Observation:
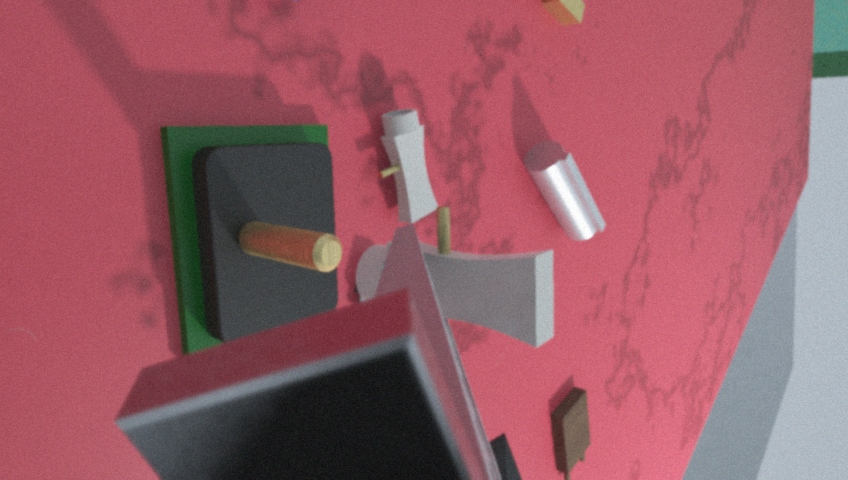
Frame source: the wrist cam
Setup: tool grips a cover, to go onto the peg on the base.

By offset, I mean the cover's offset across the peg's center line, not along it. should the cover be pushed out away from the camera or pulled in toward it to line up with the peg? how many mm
pushed out away from the camera, 3.8 mm

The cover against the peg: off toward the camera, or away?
toward the camera

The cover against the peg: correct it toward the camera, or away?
away

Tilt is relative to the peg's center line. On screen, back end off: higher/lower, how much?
Higher, 3°

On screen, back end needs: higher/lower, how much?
Lower, 3°

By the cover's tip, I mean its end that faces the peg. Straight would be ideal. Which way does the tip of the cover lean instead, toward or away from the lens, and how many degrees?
Toward the lens, 3°

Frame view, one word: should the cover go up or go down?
up

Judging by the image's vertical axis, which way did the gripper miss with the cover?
Down

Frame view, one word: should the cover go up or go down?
up
